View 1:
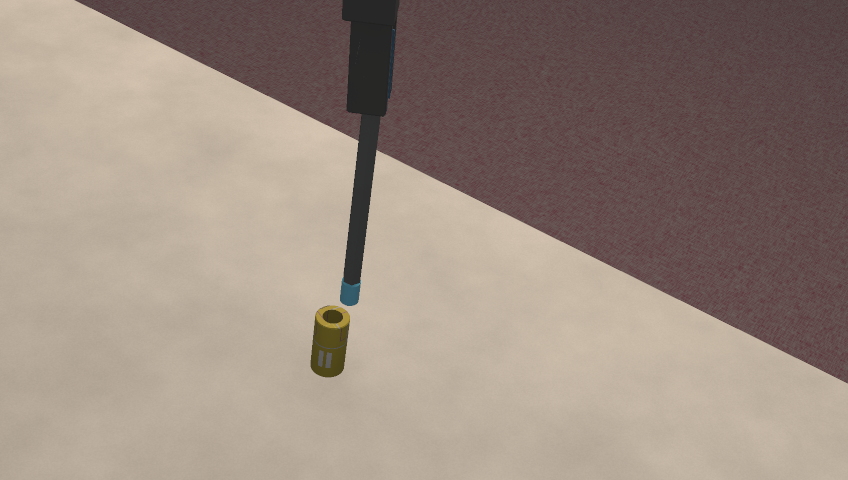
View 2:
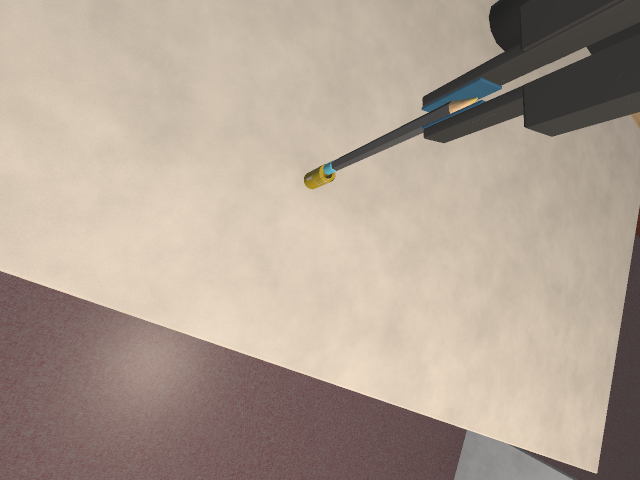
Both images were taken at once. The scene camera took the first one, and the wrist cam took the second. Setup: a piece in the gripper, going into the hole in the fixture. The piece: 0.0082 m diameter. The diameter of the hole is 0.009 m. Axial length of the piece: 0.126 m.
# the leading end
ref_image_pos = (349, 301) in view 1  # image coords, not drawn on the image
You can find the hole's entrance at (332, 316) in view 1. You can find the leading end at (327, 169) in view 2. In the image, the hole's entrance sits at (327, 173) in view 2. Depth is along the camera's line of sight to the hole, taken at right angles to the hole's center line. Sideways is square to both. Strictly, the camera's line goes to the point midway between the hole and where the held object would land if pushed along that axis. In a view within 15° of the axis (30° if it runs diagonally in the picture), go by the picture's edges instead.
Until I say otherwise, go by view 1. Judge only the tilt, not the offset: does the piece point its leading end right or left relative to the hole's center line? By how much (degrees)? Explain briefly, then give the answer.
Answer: Leading end at (349, 301)
50 mm back along its center line: (359, 209)
If it were straight, that would be at (360, 210)
The difference has a component of 0.4 px left
At about 2.47 px/mm, that's 0.4 / 2.47 = 0.2 mm
Its back end leans asin(0.2 / 50) = 0° that way
=> 0°

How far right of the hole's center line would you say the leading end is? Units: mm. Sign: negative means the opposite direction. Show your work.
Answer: Leading end at (349, 301), hole at (332, 316)
Gap along the axis ≈ 10.3 mm
Pushed straight in, it lands at (346, 318)
Its miss has a component of 14.2 px right
Scale that way ≈ 2.3 px/mm
Offset = 14.2 / 2.3 = 6.2 mm
=> 6.2
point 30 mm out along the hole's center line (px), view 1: (338, 264)
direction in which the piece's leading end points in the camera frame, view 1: [-0.13, 0.77, 0.62]
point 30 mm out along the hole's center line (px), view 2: (347, 163)
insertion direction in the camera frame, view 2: [-0.46, 0.04, 0.89]
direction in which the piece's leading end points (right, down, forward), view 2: [-0.47, 0.03, 0.88]
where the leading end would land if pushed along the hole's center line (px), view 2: (321, 172)
